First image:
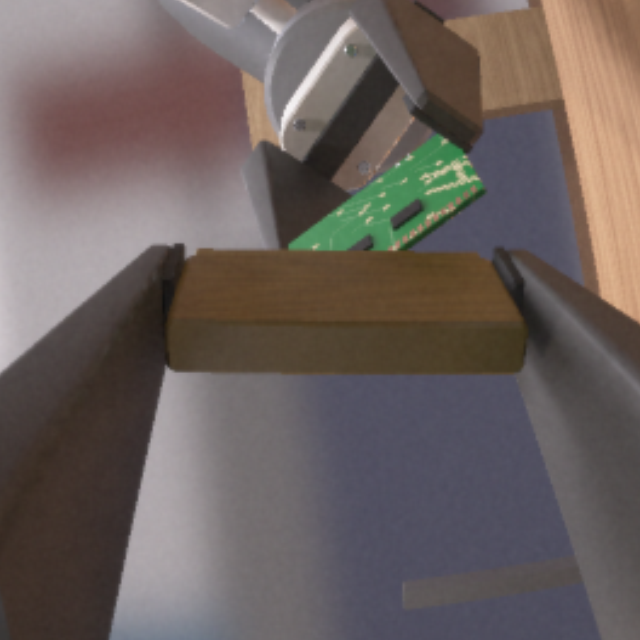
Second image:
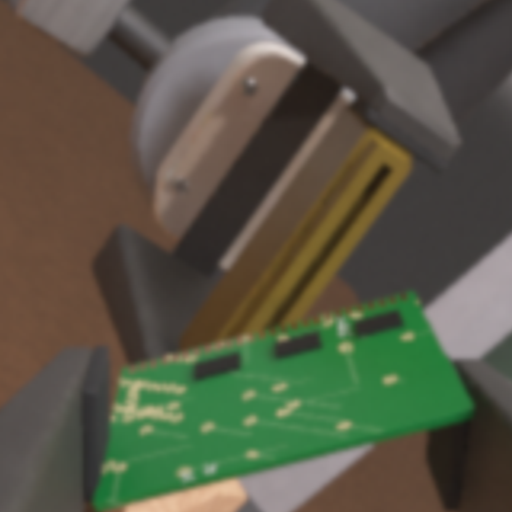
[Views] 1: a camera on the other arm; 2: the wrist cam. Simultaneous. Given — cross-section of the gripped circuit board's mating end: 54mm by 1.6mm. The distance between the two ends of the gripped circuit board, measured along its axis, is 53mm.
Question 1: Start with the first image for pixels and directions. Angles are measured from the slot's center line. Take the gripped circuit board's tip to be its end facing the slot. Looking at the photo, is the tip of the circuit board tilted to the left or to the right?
To the left.

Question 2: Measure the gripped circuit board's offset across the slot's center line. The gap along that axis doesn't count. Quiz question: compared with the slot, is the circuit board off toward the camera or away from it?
Away from it

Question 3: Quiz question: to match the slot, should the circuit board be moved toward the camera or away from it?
Toward it

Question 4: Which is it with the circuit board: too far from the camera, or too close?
Too far from the camera, 2.0 mm.

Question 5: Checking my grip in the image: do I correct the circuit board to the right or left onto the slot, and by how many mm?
Left, 9.2 mm
